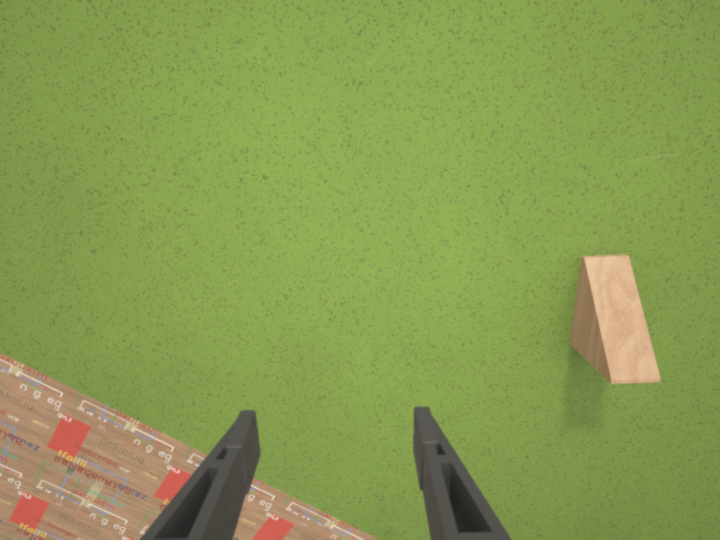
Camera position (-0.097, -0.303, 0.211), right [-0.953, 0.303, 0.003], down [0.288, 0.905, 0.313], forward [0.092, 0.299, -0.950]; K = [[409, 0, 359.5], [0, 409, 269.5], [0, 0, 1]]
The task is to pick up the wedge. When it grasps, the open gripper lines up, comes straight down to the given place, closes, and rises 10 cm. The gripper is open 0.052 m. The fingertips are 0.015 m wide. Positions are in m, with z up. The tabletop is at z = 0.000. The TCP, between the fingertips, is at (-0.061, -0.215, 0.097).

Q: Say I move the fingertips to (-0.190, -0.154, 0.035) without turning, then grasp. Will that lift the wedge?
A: Yes

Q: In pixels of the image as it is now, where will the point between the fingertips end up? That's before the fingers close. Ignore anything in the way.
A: (627, 376)

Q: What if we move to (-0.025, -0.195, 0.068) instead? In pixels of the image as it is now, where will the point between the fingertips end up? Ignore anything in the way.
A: (273, 440)

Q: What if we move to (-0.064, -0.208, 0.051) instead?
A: (351, 369)

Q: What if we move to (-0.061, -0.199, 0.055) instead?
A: (352, 394)

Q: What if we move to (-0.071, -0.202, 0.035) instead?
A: (370, 359)
